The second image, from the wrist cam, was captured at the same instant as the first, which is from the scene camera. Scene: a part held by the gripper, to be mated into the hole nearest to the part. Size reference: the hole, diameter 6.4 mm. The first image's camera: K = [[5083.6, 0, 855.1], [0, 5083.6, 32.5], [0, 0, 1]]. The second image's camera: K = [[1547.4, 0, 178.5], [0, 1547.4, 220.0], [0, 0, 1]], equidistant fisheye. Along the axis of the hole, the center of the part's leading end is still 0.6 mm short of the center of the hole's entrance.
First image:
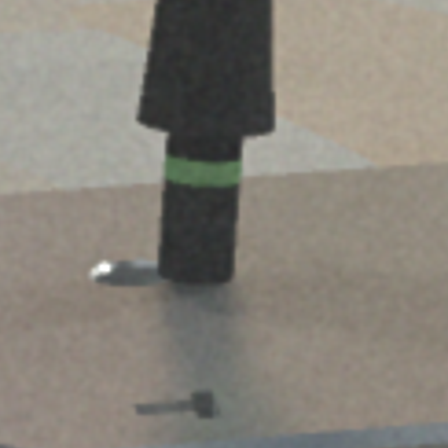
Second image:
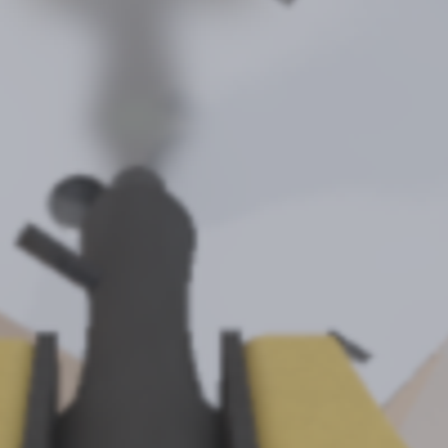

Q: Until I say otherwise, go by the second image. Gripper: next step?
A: Tilt the part's tail end 8° further from the camera, pivoting on its tip. Move the part 5.7 mm to the left and 1.7 mm further from the camera. Then slide it straight in.
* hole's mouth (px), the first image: (133, 273)
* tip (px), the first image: (195, 276)
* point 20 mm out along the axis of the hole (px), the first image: (123, 34)
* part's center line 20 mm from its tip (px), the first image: (212, 32)
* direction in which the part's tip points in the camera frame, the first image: [-0.09, 0.98, 0.16]
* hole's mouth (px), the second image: (80, 204)
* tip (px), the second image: (137, 194)
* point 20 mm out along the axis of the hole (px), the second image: (73, 309)
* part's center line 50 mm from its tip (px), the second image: (139, 434)
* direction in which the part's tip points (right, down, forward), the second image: [-0.03, -0.36, 0.93]
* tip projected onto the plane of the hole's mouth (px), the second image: (137, 191)
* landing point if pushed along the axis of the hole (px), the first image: (195, 283)

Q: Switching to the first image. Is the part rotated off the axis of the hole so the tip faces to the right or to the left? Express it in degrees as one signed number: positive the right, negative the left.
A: -6

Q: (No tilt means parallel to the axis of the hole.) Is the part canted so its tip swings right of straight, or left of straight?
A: Left
